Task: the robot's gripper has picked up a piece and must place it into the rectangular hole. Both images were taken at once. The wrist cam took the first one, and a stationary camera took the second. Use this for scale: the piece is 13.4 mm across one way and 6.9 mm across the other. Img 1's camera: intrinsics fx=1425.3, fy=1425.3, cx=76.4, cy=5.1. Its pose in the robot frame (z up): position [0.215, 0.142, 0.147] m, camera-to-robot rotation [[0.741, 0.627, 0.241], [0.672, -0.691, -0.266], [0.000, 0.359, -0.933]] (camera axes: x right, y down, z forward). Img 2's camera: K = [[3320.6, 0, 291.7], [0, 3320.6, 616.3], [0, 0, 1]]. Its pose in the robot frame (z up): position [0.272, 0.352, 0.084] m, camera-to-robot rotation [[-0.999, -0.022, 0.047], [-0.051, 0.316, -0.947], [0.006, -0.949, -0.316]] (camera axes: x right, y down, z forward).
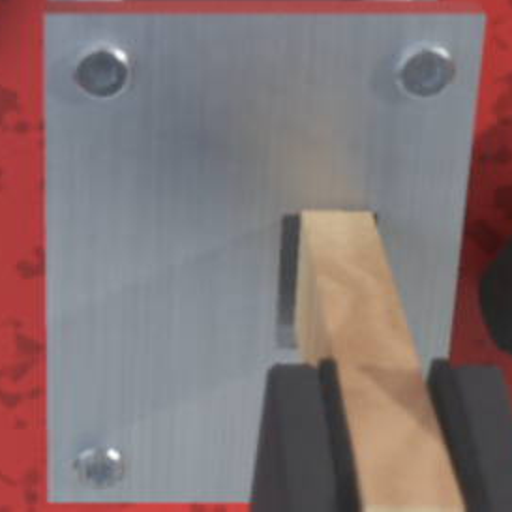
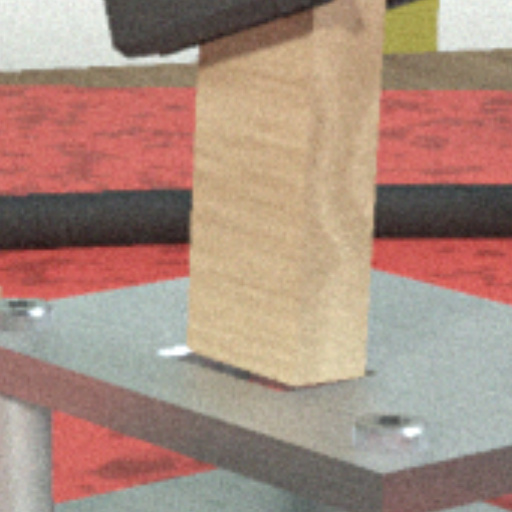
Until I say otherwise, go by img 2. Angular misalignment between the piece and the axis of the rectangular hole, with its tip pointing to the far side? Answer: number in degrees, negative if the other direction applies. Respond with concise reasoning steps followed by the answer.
If it were straight, the piece would be seen about 76° from end-on
It's seen about 77° from end-on
Its back end leans 77 - 76 = 1° to the far side, so its tip points to the near side
Answer: -1
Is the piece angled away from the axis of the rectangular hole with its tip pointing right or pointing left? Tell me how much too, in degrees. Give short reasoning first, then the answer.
Tip at (274, 363)
20 mm back along its center line: (286, 104)
If it were straight, that would be at (275, 104)
The difference has a component of 10.9 px right
At about 13.26 px/mm, that's 10.9 / 13.26 = 0.8 mm
Its back end leans asin(0.8 / 20) = 2° that way, so its tip points left
Answer: 2 degrees left
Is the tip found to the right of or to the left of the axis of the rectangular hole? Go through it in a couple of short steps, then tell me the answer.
Tip at (274, 363), rectangular hole at (266, 362)
Gap along the axis ≈ 0.4 mm
Pushed straight in, it lands at (274, 367)
Its miss has a component of 7.9 px right
Scale that way ≈ 12.9 px/mm
Offset = 7.9 / 12.9 = 0.6 mm
Answer: Right
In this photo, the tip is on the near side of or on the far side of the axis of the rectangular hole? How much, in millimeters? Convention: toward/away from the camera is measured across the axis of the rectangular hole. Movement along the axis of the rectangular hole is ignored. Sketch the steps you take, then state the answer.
Img 2: tip at (274, 363), rectangular hole at (266, 362)
Img 1: tip at (332, 270), rectangular hole at (325, 282)
Let g be the gap along the axis, d the offset away from img 2's camera, and s the offset to the right in img 2
s ≈ 0.6 mm
In img 2 it looks 0.0 mm out along the axis: 0.97 g + 0.24 d = 0.0
In img 1 it looks 1.0 mm across the axis (right is positive): -0.84 d - 0.55 s = 1.0
Solving: g = 0.4 mm, d = -1.6 mm
Answer: 1.6 mm to the near side
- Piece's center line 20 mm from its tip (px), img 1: (360, 388)
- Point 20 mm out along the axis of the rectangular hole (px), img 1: (361, 404)
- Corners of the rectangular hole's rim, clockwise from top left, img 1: (286, 216), (373, 216), (362, 345), (278, 345)
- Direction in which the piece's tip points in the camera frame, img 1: [0.04, -0.35, 0.94]
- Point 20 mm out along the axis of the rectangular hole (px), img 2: (267, 106)
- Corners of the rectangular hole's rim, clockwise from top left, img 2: (162, 352), (249, 336), (373, 373), (285, 390)
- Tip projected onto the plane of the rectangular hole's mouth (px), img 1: (331, 268)
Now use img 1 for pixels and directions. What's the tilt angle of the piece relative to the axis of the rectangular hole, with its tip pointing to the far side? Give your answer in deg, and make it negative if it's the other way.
1
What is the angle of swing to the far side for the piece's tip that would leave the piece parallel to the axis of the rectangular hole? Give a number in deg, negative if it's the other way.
-1
